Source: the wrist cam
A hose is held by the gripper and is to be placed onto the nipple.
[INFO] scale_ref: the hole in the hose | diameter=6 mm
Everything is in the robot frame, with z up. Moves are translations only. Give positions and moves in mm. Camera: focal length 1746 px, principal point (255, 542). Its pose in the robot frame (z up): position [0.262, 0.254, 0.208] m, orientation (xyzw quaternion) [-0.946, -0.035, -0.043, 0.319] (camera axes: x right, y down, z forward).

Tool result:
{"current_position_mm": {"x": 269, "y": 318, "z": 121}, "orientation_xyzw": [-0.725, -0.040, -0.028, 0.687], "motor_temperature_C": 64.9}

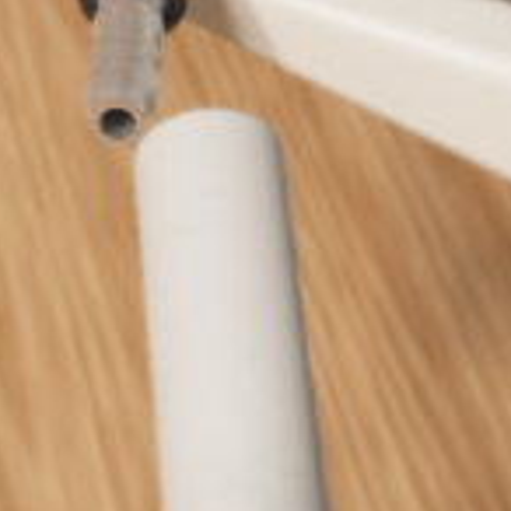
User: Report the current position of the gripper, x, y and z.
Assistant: {"x": 269, "y": 318, "z": 121}
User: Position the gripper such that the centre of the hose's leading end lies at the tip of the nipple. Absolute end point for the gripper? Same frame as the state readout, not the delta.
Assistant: {"x": 262, "y": 324, "z": 118}
